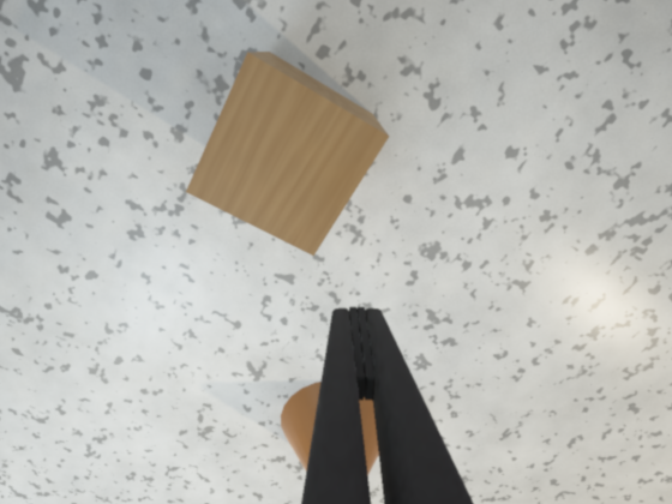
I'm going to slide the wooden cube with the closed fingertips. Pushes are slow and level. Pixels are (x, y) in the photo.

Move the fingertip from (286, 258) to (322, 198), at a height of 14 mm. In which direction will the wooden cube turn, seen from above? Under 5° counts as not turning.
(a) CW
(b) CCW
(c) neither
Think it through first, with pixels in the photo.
In the photo, it goes mostly up.
The center of mass is at (290, 148). Projected to the push's height, it's at (293, 140).
The push's line passes right of the center of mass.
Pushing up, right of the center of mass, turns it counterclockwise.
Answer: b
